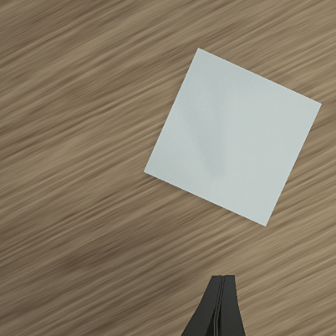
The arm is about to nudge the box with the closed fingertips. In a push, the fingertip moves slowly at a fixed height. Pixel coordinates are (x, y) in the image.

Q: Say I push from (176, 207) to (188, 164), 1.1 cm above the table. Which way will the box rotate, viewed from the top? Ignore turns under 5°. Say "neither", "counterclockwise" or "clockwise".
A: clockwise
